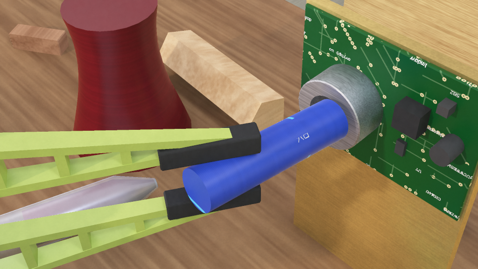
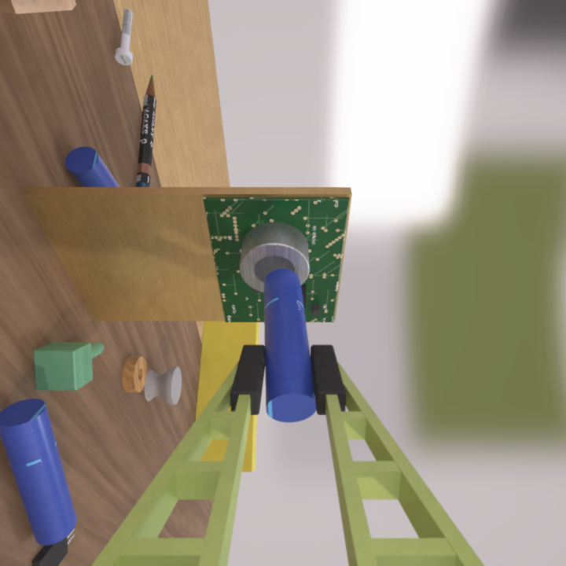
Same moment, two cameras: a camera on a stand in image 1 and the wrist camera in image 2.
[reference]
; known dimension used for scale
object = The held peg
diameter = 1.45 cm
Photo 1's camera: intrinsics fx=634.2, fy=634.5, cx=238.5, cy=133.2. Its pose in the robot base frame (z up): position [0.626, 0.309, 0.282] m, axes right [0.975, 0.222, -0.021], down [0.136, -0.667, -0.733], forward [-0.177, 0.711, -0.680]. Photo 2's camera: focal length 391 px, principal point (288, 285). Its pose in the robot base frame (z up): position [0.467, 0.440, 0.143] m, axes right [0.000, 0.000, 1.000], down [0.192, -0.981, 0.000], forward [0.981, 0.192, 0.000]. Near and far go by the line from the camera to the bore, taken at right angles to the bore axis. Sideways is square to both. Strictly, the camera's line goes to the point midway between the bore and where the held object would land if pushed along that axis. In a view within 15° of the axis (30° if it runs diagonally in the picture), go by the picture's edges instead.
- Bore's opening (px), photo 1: (327, 116)
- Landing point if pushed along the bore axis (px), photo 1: (337, 115)
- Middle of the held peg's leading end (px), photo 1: (332, 119)
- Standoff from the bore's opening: 0.3 cm
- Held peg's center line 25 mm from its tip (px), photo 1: (275, 149)

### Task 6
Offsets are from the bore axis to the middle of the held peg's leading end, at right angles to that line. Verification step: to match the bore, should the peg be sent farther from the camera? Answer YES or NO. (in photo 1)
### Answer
YES
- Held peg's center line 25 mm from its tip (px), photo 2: (285, 329)
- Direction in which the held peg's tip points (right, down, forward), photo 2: [-0.06, -0.64, 0.77]
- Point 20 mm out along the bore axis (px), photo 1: (287, 144)

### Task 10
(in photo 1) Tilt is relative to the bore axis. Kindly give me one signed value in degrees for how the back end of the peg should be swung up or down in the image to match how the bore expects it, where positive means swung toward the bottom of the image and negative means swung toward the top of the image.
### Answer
+7°
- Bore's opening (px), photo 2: (274, 270)
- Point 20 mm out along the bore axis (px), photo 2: (273, 309)
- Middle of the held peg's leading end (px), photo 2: (282, 283)
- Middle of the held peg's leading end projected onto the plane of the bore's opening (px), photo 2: (282, 278)
